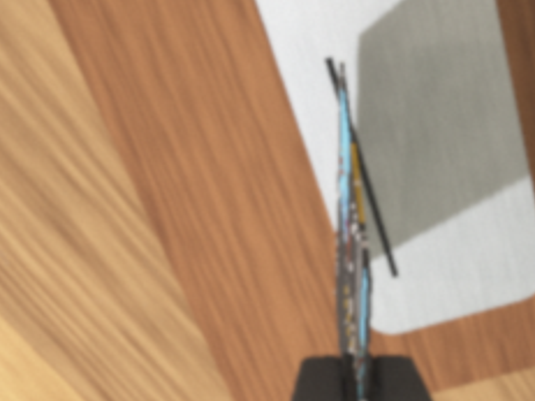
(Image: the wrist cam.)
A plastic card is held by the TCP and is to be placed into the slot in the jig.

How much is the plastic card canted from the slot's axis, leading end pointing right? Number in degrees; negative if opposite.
+0.3

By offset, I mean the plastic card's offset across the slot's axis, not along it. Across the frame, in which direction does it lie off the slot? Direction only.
left

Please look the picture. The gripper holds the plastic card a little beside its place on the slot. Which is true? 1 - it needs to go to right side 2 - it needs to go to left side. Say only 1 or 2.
1

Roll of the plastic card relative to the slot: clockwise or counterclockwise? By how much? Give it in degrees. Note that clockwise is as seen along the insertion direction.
17.8° clockwise

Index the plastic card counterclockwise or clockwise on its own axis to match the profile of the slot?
Counterclockwise

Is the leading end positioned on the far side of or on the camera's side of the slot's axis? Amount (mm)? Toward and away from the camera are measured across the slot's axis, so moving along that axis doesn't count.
1 mm to the camera's side

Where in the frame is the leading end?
x=339, y=186

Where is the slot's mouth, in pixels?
x=364, y=175

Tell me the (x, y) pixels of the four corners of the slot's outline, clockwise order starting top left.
x=324, y=61, x=333, y=58, x=398, y=274, x=391, y=276

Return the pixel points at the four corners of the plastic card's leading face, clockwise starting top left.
x=339, y=68, x=344, y=68, x=339, y=289, x=335, y=289

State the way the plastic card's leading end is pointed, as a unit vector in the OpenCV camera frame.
[0.01, -0.58, 0.81]

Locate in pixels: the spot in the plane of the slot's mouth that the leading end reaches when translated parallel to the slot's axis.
x=338, y=174
